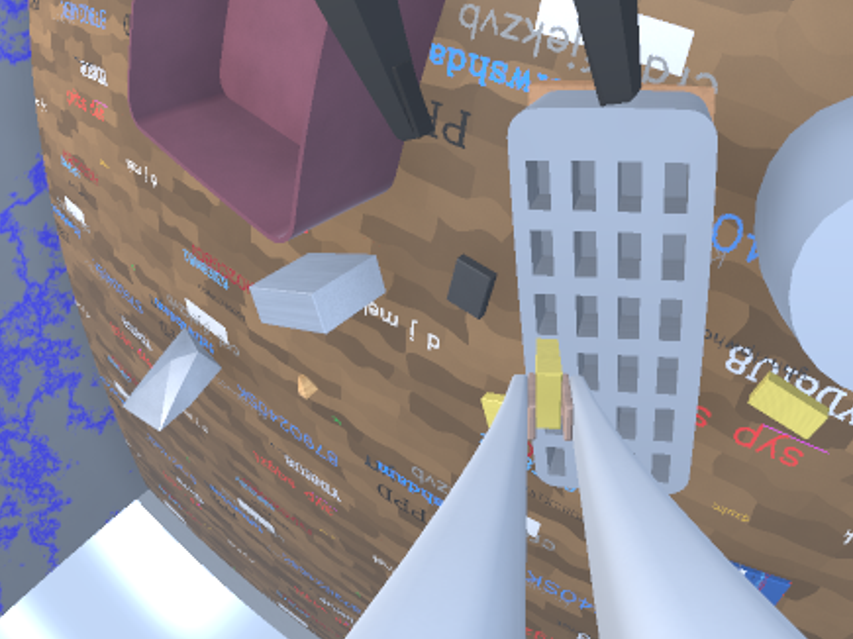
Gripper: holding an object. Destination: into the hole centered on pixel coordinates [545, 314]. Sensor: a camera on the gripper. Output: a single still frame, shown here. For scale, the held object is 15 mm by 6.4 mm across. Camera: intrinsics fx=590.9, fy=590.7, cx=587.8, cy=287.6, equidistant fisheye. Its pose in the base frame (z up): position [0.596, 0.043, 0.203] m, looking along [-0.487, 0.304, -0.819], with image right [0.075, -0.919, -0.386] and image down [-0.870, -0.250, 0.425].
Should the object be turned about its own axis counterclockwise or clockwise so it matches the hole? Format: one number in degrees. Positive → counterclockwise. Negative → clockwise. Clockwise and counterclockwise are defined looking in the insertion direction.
+4
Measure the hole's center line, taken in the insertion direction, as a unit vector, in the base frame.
[-0.03, 0.27, -0.96]
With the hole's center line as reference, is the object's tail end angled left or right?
Right
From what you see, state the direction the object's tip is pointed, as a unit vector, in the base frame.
[-0.31, 0.43, -0.85]
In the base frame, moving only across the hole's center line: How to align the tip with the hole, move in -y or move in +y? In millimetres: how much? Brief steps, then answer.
Move right ≈ -5.2 mm, along [-0.24, -0.94, -0.25]
Move away from the camera ≈ -0.2 mm, along [-0.97, 0.23, 0.09]
y: -5.2 × -0.94 + -0.2 × 0.23 = 4.8 mm
Final answer: +y, 4.8 mm
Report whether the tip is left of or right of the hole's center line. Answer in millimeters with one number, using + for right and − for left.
+5.2
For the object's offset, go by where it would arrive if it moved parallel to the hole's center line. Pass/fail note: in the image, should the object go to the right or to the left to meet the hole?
To the left
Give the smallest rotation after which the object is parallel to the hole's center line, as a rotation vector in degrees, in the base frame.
[-11, -16, -4]
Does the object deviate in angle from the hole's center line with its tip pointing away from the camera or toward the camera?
Away
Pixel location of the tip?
[546, 362]
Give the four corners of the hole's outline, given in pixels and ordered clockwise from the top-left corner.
[534, 293], [555, 294], [557, 335], [536, 334]
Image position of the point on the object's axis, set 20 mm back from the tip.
[547, 386]
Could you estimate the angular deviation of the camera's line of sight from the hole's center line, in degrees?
32°
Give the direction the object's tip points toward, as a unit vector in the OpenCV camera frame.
[-0.09, -0.20, 0.98]
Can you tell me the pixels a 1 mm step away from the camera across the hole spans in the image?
2.5
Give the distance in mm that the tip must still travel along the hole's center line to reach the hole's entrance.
25.0 mm
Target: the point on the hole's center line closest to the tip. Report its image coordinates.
[530, 356]
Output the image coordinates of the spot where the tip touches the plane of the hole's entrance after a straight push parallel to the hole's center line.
[560, 320]
